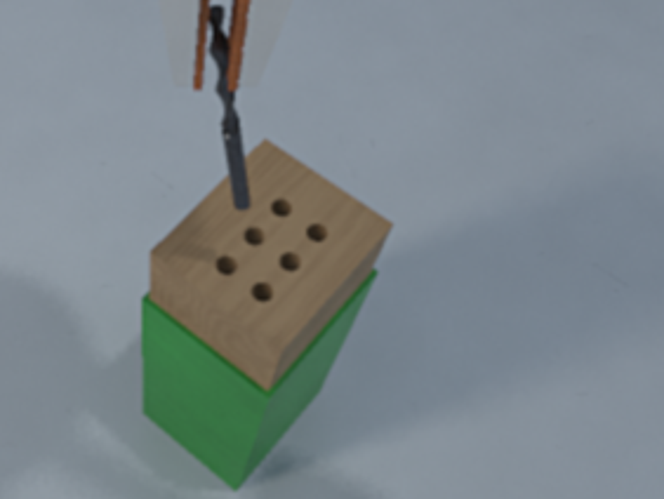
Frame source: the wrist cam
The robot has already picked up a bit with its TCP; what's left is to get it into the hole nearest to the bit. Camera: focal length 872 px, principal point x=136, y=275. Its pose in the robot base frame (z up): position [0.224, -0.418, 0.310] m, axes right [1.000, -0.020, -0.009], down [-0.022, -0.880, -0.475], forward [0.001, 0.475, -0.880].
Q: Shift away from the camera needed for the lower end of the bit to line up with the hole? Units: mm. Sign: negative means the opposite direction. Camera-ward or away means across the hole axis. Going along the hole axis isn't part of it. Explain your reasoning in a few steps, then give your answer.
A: Lower end at x=242, y=204, hole at x=226, y=265
Gap along the axis ≈ 24.6 mm
Pushed straight in, it lands at x=232, y=258
Its miss has a component of 7.8 px farther from the camera
Scale that way ≈ 3.49 px/mm
Offset = 7.8 / 3.49 = 2.2 mm
=> -2.2
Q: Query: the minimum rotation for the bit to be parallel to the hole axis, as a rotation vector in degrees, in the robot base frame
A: [4, 10, 0]
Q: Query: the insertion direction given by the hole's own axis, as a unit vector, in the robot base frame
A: [0.00, 0.00, -1.00]
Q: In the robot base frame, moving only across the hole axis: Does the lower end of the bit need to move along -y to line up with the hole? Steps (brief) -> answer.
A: Move right ≈ -1.3 mm, along [0.98, -0.22, 0.00]
Move farther from the camera ≈ -2.2 mm, along [0.22, 0.98, 0.00]
y: -1.3 × -0.22 + -2.2 × 0.98 = -1.9 mm
=> yes
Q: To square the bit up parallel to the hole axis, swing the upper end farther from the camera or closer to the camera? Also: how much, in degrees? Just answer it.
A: closer, 1°
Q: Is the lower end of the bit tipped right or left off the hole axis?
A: right
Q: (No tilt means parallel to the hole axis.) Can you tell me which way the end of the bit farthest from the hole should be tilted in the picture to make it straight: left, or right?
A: Right
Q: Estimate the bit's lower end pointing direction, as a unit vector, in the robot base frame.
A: [0.18, -0.06, -0.98]
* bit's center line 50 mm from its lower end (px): x=217, y=39
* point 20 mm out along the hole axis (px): x=233, y=222
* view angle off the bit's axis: 36°
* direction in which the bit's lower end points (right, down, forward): [0.19, 0.52, 0.84]
